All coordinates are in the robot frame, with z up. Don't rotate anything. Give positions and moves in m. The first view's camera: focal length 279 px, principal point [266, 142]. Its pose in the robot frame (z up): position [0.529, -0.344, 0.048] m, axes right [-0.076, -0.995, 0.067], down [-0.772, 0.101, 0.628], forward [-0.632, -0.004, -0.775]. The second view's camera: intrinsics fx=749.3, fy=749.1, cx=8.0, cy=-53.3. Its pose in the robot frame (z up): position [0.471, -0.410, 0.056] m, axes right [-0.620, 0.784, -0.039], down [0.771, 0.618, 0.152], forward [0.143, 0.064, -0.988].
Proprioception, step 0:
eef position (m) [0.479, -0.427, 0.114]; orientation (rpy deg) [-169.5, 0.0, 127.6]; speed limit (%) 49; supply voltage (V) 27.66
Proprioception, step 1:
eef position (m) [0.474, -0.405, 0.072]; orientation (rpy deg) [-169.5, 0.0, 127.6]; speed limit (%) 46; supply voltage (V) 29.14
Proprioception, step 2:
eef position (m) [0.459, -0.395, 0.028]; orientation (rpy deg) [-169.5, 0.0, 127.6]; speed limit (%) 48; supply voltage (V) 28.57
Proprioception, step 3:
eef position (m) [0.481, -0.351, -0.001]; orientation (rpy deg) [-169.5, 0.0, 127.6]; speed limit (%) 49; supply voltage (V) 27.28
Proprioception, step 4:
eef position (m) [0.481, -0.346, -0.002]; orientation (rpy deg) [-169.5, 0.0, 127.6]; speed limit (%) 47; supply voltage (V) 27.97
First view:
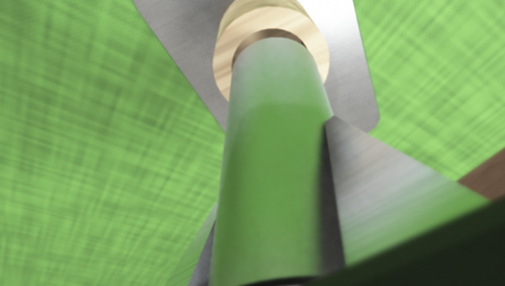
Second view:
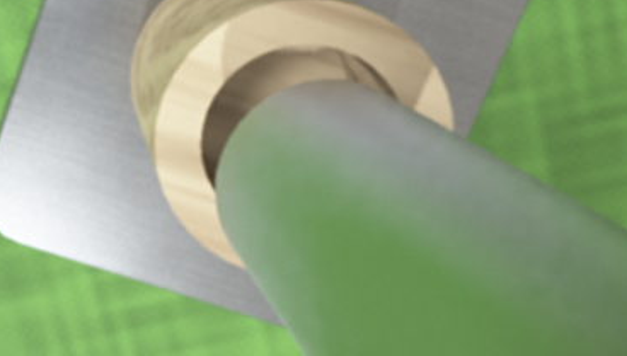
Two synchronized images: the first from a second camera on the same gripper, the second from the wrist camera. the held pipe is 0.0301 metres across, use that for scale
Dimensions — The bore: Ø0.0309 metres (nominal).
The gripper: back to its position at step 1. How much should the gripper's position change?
[-0.007, -0.059, 0.074]
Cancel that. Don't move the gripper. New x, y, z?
[0.481, -0.346, -0.002]
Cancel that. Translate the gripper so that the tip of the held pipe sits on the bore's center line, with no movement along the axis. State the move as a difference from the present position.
[-0.002, 0.000, 0.000]
